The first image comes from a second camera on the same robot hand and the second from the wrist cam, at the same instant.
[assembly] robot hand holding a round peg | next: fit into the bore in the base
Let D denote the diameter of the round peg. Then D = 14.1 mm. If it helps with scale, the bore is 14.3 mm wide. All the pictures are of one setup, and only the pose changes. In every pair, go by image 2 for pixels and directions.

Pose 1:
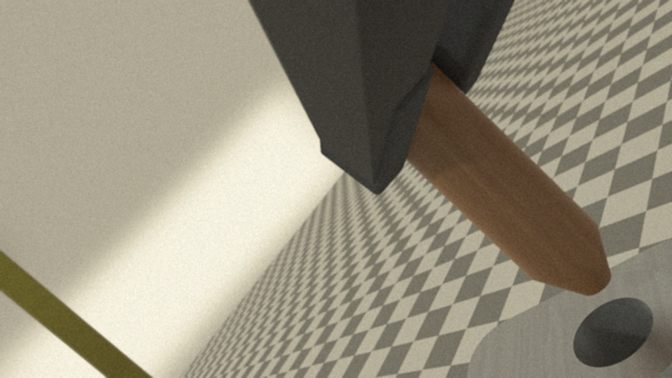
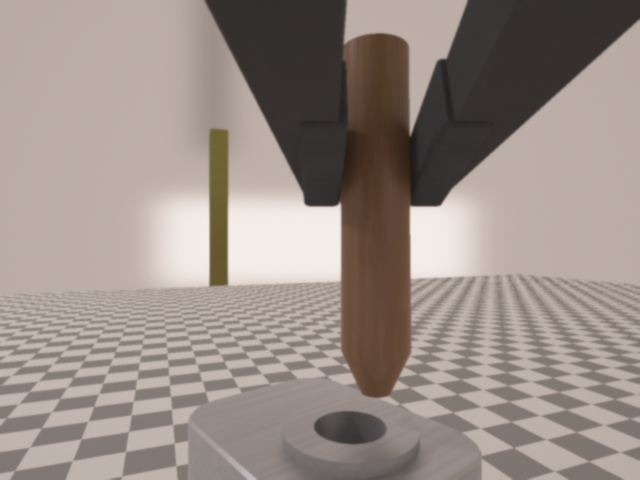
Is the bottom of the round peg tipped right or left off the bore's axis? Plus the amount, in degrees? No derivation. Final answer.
0°
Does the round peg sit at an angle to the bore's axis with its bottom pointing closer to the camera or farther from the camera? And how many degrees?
2° closer
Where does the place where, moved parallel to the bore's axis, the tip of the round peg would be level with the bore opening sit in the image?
[375, 422]

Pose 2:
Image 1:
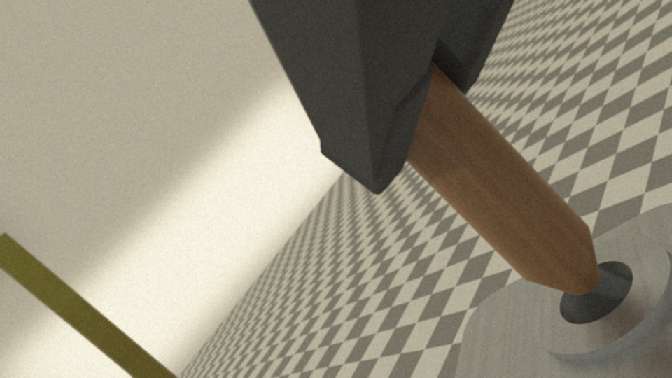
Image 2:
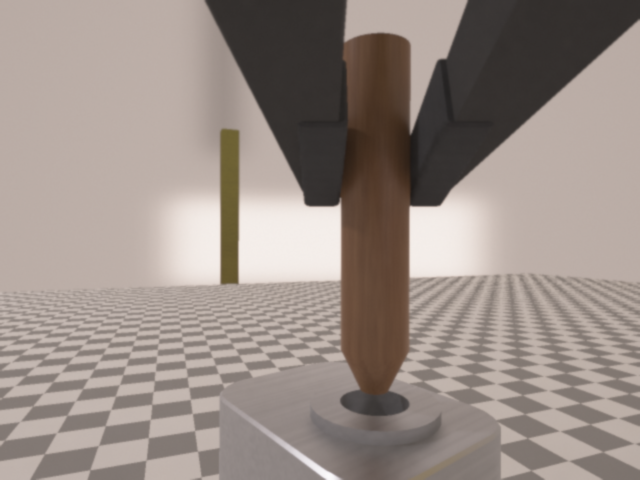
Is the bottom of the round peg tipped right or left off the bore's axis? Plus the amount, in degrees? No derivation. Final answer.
0°
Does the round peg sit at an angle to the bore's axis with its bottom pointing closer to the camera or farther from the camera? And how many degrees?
2° farther
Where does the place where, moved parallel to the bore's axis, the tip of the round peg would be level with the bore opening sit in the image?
[374, 401]

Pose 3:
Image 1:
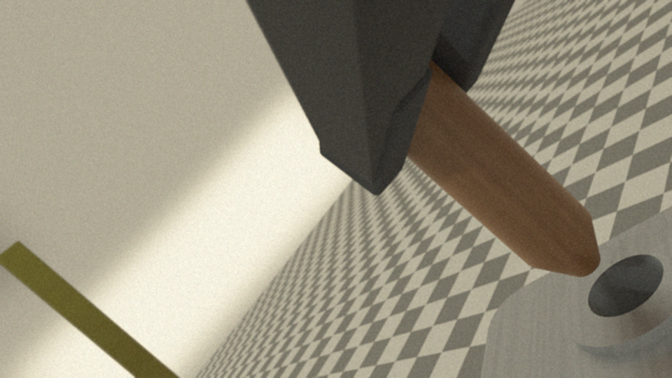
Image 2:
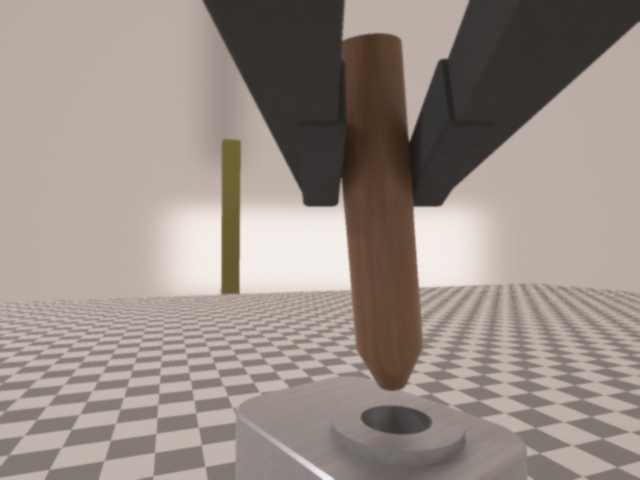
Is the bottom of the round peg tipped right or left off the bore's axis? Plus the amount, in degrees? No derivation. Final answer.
4° right
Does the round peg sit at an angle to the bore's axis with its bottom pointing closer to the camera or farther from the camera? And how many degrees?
8° farther
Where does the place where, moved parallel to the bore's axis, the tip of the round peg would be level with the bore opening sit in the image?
[392, 410]

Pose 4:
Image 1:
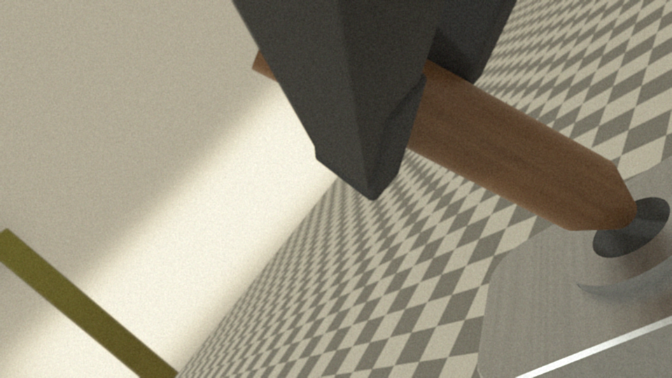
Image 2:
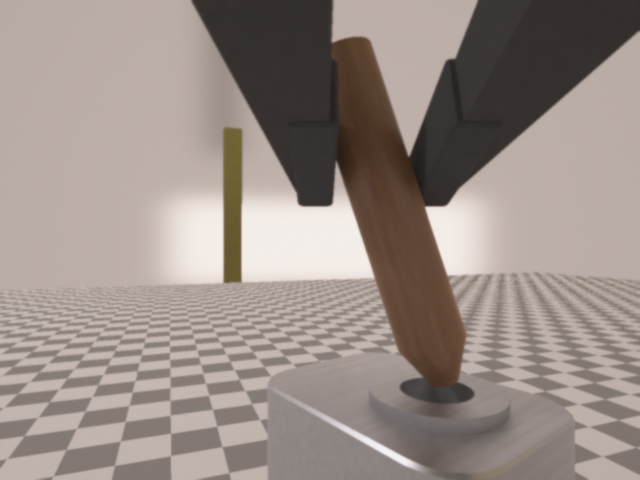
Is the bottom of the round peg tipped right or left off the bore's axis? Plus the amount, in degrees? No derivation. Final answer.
17° right
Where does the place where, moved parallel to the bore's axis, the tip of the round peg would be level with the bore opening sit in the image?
[444, 386]

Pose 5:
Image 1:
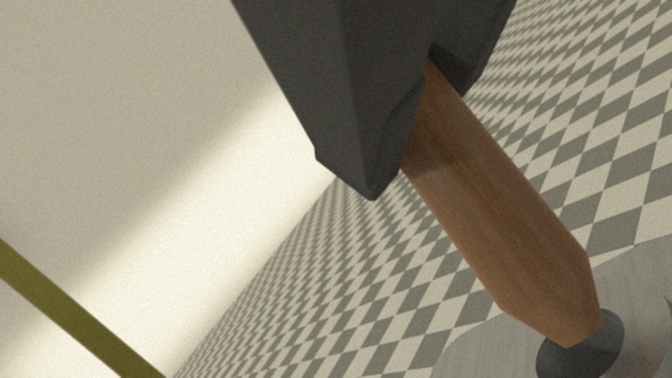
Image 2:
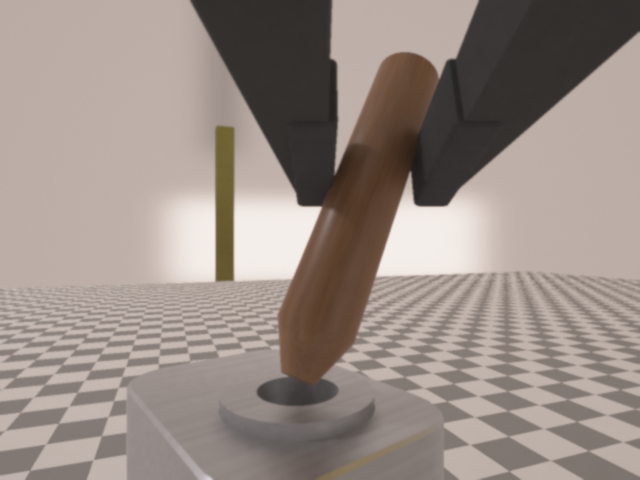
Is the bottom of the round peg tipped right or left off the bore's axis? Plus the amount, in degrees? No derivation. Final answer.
21° left
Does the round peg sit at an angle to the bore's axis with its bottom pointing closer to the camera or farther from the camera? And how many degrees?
22° closer
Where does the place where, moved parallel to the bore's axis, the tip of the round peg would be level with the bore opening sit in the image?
[297, 398]
